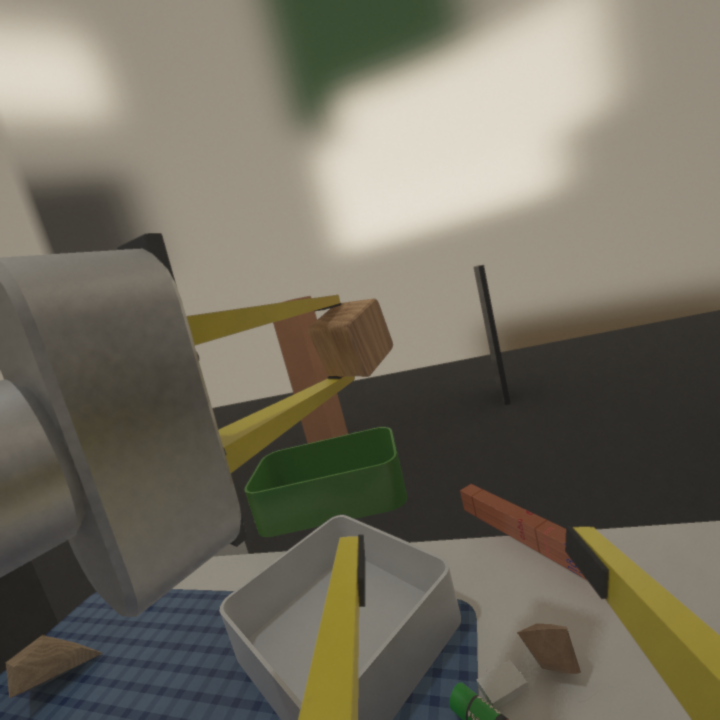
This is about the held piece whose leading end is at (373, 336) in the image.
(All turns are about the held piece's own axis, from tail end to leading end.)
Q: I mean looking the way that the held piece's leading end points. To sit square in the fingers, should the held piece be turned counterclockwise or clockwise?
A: counterclockwise

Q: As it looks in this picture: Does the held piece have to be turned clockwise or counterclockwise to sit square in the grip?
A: clockwise
